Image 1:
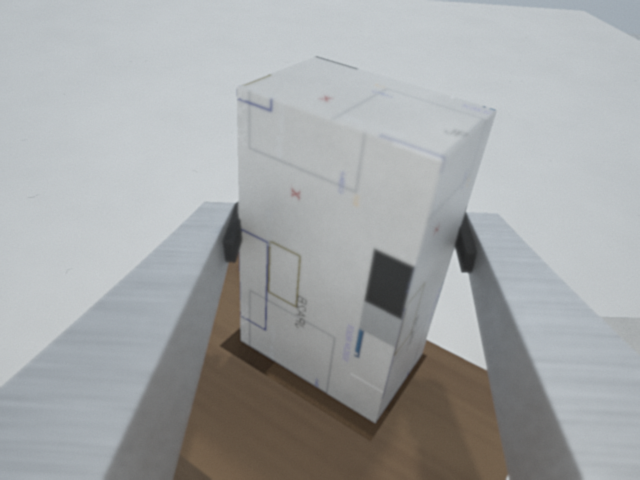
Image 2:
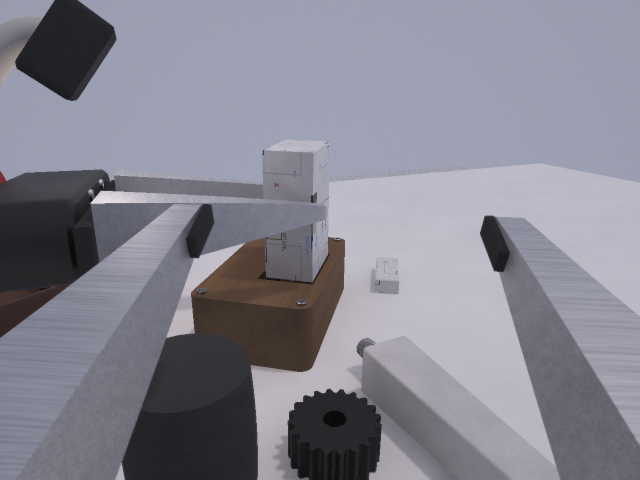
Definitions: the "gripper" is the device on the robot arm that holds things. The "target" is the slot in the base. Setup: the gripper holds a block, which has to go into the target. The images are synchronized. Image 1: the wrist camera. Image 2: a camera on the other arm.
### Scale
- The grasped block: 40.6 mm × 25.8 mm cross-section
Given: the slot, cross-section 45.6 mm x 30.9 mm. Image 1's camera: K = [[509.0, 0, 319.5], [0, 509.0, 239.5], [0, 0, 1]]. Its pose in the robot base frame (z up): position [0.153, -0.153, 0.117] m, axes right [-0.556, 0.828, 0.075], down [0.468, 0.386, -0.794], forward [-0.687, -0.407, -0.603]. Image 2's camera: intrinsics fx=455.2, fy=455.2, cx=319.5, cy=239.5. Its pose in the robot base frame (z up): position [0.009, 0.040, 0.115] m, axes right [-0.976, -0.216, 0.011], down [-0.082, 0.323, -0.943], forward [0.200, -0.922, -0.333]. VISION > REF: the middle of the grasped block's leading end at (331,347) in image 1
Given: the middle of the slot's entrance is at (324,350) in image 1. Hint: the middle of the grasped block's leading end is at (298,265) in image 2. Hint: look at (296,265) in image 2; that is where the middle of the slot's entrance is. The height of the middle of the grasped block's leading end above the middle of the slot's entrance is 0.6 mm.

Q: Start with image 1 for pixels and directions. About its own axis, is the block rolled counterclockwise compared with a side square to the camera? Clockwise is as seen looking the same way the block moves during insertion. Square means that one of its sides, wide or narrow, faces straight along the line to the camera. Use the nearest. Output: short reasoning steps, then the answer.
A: Across its lower end, its midline runs from (271,312) to (400,386)
Square to the camera, that would run from (256,335) to (408,359)
So it's rolled about 27° clockwise
Answer: No

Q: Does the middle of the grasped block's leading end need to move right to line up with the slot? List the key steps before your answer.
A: Lower end at (331,347), slot at (324,350)
Gap along the axis ≈ 0.6 mm
Pushed straight in, it lands at (331,348)
Its miss has a component of 7.2 px right
Scale that way ≈ 3.78 px/mm
Offset = 7.2 / 3.78 = 1.9 mm
Answer: No

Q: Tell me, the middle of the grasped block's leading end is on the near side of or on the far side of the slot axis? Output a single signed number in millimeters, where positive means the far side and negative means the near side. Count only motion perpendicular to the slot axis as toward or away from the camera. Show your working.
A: Image 1: lower end at (331,347), slot at (324,350)
Image 2: lower end at (298,265), slot at (296,265)
Let g be the gap along the axis, d the offset away from image 1's camera, and s the offset to the right in image 1
s ≈ 1.9 mm
In image 1 it looks 1.2 mm out along the axis: 0.65 g + 0.76 d - 0.01 s = 1.2
In image 2 it looks -0.1 mm out along the axis: 0.92 g + 0.08 d - 0.38 s = -0.1
Solving: g = 0.6 mm, d = 1.1 mm
Answer: 1.1

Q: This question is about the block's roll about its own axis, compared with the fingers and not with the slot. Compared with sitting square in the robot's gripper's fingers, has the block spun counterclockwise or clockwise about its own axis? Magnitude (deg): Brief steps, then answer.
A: Across its lower end, its midline runs from (271,312) to (400,386)
Square in the fingers, that would run from (255,339) to (408,355)
So it's rolled about 31° clockwise
Answer: Clockwise, 31 deg
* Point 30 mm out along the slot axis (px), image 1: (334,263)
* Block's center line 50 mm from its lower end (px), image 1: (355,185)
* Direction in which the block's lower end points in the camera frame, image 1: [-0.08, 0.79, 0.60]
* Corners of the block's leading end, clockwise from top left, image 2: (287,251), (327,255), (312,282), (265,277)
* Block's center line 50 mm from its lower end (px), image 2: (298,180)
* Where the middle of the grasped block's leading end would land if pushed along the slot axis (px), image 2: (298,266)

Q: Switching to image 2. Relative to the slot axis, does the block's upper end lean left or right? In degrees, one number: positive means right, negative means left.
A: 0
